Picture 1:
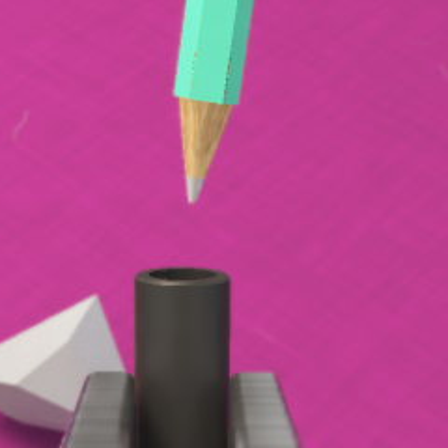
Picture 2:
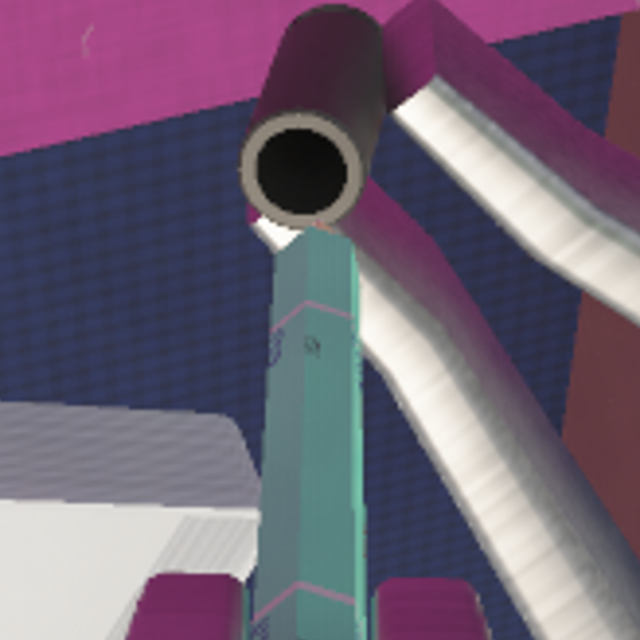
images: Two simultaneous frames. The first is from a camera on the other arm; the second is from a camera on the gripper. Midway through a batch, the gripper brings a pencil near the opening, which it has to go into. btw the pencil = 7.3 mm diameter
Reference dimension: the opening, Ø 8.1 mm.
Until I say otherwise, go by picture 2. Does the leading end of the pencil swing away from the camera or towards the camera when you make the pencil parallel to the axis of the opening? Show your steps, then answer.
Leading end at (318, 224)
50 mm back along its center line: (314, 438)
If it were straight, that would be at (239, 491)
The difference has a component of 69.7 px towards the camera
At about 12.57 px/mm, that's 69.7 / 12.57 = 5.5 mm
Its rear end leans asin(5.5 / 50) = 6° that way, so its leading end points away from the camera
Answer: Towards
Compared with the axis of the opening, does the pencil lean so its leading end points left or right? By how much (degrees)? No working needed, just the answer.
4° left
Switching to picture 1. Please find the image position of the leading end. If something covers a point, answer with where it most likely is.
(191, 202)
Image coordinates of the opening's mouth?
(182, 274)
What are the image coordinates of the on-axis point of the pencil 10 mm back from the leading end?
(204, 114)
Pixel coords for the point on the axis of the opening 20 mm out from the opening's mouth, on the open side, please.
(182, 101)
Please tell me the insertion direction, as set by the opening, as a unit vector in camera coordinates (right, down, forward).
[-0.01, 0.96, 0.27]
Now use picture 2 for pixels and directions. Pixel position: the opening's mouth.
(301, 171)
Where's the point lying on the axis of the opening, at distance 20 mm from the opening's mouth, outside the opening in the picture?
(272, 260)
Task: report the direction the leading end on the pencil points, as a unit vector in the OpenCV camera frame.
[-0.04, -0.42, 0.91]
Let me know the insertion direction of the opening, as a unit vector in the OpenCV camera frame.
[0.07, -0.49, 0.87]
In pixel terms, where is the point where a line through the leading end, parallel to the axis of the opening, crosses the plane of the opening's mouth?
(330, 186)
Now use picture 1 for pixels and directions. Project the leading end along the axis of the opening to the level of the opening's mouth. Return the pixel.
(191, 278)
